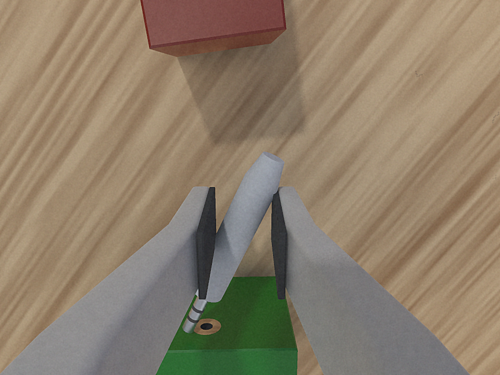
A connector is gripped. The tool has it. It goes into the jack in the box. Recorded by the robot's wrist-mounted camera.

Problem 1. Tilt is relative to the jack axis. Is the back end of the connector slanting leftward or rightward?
It slants rightward.
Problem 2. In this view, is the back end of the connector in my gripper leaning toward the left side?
No
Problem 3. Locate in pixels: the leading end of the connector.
(187, 330)
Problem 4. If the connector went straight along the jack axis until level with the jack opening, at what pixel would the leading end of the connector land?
(187, 338)
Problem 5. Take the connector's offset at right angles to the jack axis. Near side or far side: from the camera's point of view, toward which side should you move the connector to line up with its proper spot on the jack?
Far side
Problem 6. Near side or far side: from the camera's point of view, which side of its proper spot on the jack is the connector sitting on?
Near side
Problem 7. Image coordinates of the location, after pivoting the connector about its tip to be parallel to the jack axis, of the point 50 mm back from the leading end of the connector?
(179, 155)
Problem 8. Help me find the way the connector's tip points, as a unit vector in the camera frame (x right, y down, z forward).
[-0.42, 0.86, 0.29]
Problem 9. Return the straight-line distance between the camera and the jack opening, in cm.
13.6 cm
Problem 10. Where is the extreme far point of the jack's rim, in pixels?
(206, 323)
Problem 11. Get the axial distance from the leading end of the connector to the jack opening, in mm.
3 mm
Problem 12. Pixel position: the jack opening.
(206, 326)
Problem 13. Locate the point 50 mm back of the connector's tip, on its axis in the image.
(263, 177)
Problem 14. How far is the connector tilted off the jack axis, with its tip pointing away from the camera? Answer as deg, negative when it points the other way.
8
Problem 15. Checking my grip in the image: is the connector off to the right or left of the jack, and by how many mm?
Left, 6 mm
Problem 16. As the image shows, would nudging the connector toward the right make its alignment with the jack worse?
No
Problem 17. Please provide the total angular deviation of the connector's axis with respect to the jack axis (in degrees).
25°
